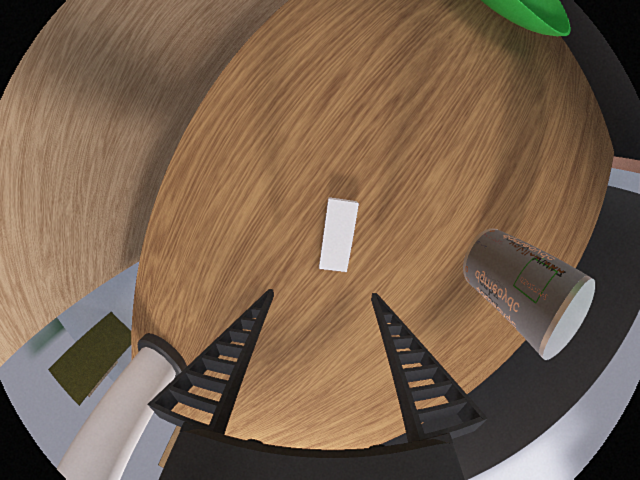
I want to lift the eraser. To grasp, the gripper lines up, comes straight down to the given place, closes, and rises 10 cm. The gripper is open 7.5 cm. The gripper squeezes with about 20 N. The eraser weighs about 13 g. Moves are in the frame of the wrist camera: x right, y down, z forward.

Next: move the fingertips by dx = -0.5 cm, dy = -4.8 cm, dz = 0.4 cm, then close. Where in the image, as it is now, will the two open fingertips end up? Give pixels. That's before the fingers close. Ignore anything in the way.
(267, 229) and (365, 233)

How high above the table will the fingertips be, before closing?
1.6 cm

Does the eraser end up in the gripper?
No.

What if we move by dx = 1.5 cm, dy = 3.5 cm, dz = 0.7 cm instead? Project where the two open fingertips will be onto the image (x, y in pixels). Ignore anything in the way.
(294, 331) and (384, 332)

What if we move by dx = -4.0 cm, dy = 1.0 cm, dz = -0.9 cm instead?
(223, 305) and (319, 314)
